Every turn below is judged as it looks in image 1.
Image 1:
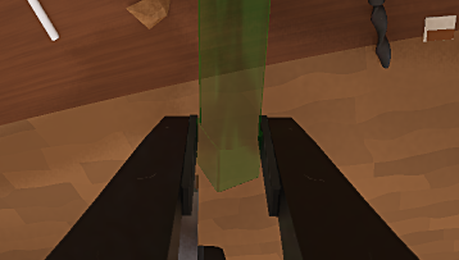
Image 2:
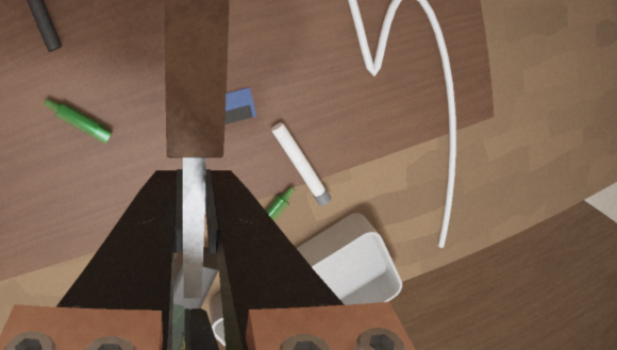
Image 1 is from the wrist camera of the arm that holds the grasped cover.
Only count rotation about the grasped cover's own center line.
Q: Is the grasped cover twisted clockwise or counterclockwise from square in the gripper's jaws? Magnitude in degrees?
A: Counterclockwise, 27.6°

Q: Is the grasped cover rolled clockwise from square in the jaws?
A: No
